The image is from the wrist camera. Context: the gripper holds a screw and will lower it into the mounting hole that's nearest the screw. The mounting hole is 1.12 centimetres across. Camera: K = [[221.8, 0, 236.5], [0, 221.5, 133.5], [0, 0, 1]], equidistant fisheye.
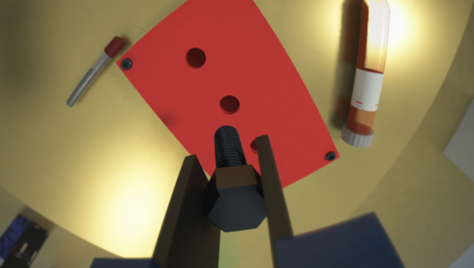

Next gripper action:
Swing the screw's rear end 6.7 deg to the left, pivoting on its leading end. Then slide it straight in.
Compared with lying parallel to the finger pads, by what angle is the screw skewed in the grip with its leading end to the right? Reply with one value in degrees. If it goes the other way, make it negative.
-6.4
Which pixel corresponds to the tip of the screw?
(226, 136)
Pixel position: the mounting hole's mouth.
(229, 105)
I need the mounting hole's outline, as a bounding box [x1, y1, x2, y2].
[219, 95, 239, 114]
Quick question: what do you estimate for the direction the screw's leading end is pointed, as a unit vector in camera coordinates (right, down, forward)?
[-0.12, -0.45, 0.89]
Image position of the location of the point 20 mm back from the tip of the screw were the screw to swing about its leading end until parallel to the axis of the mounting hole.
(223, 166)
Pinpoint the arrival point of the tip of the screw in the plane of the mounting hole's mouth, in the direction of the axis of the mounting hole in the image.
(229, 104)
